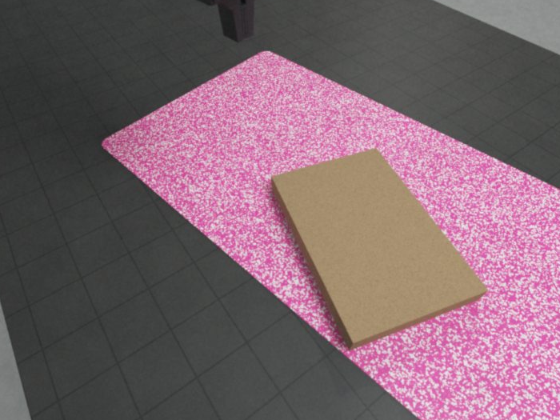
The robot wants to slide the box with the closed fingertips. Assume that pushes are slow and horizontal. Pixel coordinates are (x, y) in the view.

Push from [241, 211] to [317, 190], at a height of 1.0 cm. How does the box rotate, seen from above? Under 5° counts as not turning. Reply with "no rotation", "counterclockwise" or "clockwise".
clockwise
